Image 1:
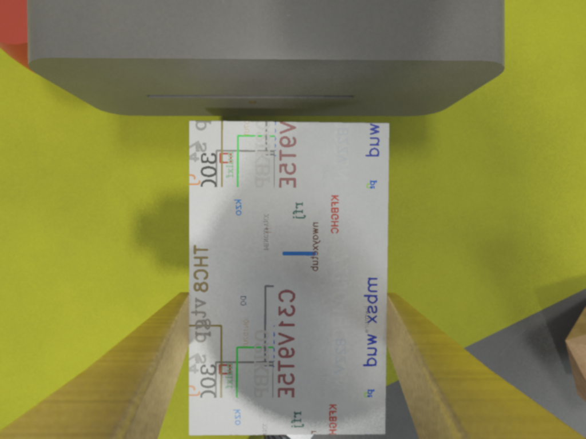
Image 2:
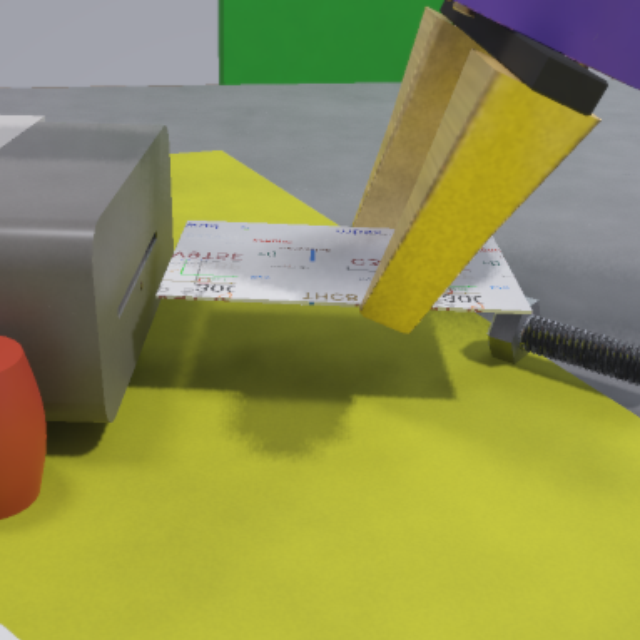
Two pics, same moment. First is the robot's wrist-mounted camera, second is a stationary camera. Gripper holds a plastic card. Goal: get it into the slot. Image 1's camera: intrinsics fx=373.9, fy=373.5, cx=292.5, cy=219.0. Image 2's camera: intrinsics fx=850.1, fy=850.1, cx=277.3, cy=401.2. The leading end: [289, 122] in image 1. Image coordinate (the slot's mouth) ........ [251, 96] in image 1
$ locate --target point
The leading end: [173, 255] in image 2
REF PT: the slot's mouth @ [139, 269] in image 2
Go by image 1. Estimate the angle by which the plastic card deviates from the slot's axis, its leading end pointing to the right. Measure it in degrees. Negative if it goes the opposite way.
1
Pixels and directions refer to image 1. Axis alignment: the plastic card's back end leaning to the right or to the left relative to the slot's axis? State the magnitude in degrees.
left, 1 deg
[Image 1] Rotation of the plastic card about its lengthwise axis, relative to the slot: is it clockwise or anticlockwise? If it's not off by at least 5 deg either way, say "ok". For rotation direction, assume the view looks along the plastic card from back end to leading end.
ok
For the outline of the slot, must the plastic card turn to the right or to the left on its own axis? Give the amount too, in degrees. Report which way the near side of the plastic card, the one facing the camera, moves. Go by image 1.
right, 1 deg
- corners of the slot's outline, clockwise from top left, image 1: [148, 95], [351, 95], [350, 98], [150, 97]
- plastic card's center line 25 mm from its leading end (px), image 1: [289, 214]
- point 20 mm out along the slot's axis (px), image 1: [252, 170]
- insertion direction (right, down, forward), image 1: [-0.01, -1.00, -0.01]
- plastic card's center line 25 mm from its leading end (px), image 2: [270, 259]
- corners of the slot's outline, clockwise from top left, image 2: [156, 231], [156, 238], [119, 317], [118, 308]
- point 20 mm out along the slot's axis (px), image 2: [220, 271]
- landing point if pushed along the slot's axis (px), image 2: [146, 254]
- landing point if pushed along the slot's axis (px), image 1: [289, 96]
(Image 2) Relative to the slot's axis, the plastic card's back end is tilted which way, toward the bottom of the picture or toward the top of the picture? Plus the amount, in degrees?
down, 1 deg
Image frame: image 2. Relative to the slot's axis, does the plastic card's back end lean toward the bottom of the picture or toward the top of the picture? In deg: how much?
down, 1 deg
